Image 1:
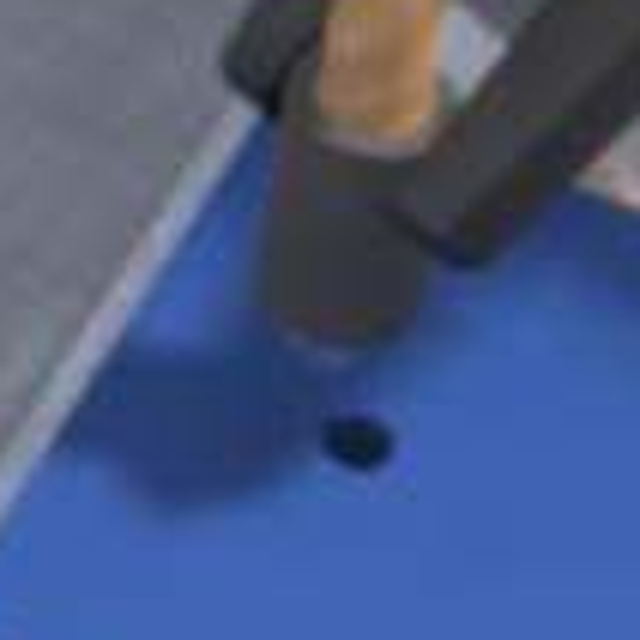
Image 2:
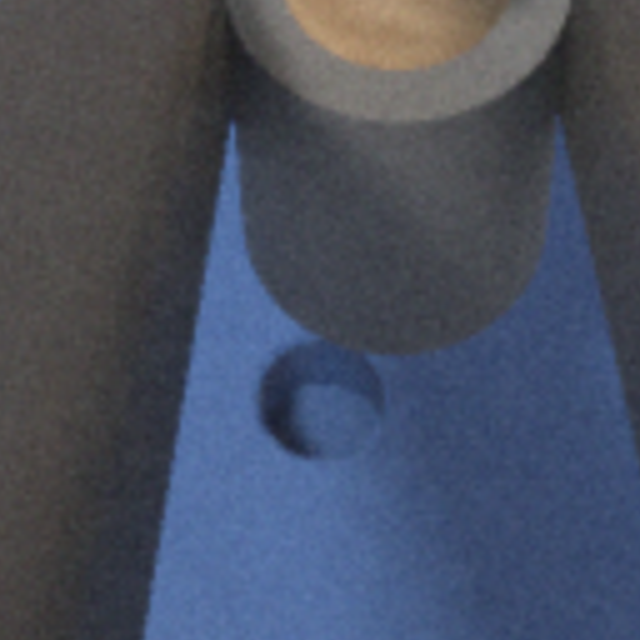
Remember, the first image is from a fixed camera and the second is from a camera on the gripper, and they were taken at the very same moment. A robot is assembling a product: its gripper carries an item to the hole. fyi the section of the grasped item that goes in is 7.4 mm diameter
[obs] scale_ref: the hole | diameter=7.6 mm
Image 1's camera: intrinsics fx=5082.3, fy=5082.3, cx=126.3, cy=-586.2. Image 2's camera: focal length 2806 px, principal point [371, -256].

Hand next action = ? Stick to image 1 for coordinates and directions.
Shift the item 5 mm to the right and 1 mm toward the viewer. Then guide it straight in.
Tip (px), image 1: [326, 340]
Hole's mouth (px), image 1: [356, 440]
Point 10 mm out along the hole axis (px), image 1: [370, 368]
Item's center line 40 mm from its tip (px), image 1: [385, 37]
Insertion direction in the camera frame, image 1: [-0.12, 0.82, 0.55]
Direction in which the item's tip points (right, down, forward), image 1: [-0.12, 0.82, 0.55]
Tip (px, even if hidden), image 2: [393, 269]
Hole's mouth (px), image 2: [321, 395]
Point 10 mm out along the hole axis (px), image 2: [318, 324]
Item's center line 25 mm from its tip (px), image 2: [396, 47]
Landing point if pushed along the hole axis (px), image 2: [392, 356]
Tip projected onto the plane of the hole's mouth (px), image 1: [309, 424]
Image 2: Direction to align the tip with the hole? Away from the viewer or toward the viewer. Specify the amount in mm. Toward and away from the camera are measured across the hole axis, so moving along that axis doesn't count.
Toward, 2 mm
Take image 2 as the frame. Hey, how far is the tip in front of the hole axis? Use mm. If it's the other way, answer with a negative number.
-2
